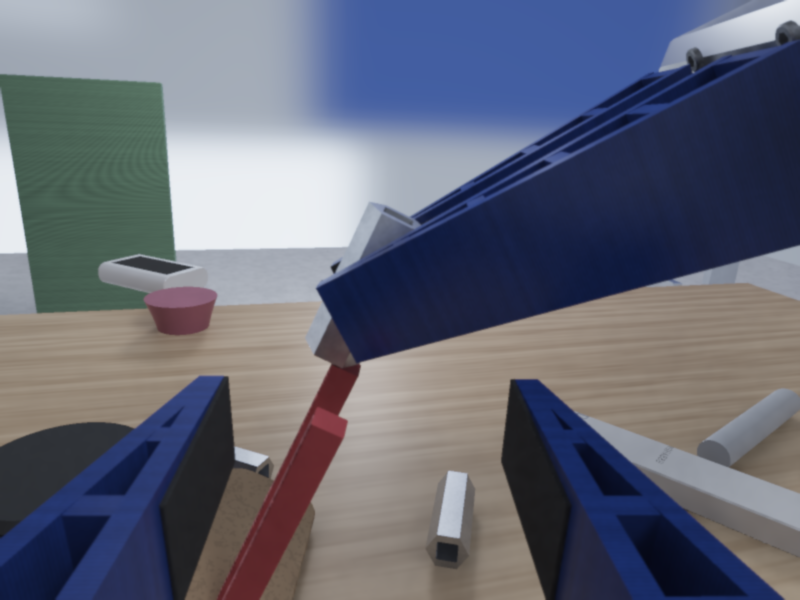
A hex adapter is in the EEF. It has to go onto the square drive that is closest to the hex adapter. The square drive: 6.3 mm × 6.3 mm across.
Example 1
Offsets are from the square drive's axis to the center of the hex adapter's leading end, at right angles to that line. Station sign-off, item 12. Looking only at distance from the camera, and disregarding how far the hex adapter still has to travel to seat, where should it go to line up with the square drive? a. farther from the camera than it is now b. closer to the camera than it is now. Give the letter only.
b
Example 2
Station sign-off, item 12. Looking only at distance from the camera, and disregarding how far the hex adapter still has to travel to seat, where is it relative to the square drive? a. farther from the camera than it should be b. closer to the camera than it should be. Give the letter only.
a
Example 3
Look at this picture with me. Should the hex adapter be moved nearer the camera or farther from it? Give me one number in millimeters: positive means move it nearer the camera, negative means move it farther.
+2 mm
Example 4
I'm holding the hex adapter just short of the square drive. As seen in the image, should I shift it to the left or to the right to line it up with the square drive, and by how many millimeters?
To the right, 4 mm
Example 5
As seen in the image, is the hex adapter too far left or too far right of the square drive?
Too far left
